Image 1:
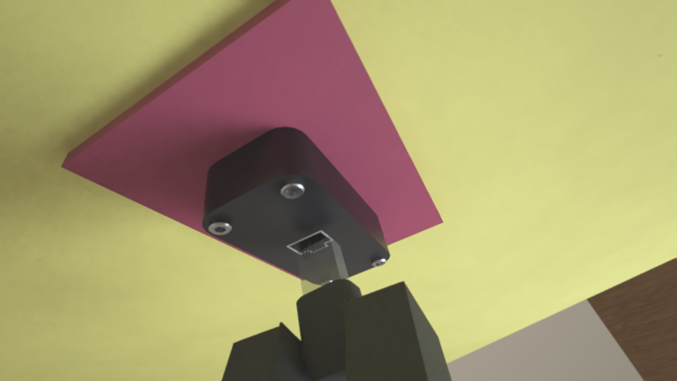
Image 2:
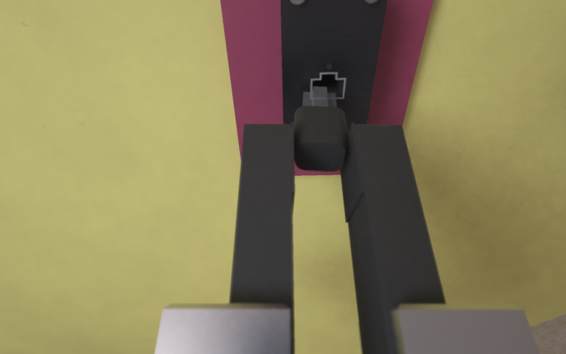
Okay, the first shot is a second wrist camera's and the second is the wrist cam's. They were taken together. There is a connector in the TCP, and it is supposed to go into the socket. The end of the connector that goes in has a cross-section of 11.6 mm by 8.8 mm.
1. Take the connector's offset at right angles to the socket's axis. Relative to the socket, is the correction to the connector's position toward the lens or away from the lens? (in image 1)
Away from the lens
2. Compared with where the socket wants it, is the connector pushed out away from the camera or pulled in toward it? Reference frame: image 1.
Pulled in
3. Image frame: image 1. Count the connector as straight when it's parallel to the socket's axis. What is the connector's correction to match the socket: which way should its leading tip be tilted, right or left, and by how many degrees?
Right, 2 degrees
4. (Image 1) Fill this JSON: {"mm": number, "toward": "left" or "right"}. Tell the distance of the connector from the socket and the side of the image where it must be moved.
{"mm": 2, "toward": "left"}
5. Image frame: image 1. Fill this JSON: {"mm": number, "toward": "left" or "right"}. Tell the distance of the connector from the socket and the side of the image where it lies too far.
{"mm": 2, "toward": "right"}
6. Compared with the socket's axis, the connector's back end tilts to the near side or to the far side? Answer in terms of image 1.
near side
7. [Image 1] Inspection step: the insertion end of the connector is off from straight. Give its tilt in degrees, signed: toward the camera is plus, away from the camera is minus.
-6°
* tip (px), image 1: (318, 248)
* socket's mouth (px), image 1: (310, 242)
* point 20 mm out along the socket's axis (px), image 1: (319, 305)
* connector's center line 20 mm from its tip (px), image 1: (332, 312)
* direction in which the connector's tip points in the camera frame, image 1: [-0.22, -0.69, 0.69]
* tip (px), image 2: (318, 100)
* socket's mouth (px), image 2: (327, 88)
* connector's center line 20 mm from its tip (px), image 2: (319, 129)
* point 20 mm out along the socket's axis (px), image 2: (335, 112)
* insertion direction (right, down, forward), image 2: [0.00, -0.61, 0.79]
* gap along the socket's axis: 5 mm
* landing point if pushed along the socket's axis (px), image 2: (317, 95)
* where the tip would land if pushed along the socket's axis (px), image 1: (316, 235)
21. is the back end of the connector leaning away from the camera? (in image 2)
yes
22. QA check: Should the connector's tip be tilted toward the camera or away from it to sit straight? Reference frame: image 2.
The tip should be tilted 2° away from the camera.
